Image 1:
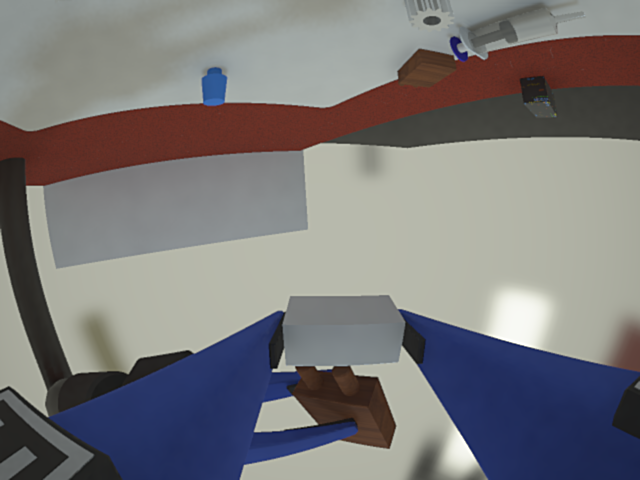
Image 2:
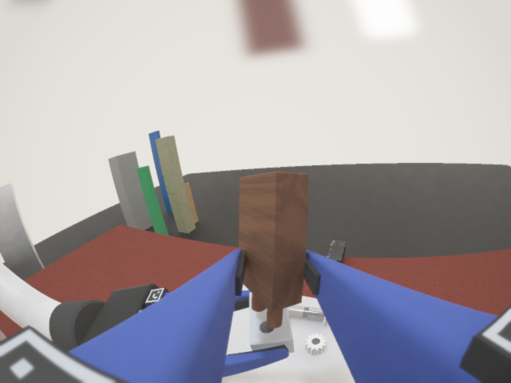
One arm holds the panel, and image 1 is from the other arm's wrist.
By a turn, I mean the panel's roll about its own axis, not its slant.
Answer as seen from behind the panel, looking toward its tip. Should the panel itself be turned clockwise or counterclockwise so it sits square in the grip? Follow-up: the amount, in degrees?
26 degrees clockwise

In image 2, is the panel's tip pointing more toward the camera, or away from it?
away

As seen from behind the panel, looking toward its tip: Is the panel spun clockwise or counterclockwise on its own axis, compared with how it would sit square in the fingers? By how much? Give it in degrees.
26 degrees counterclockwise
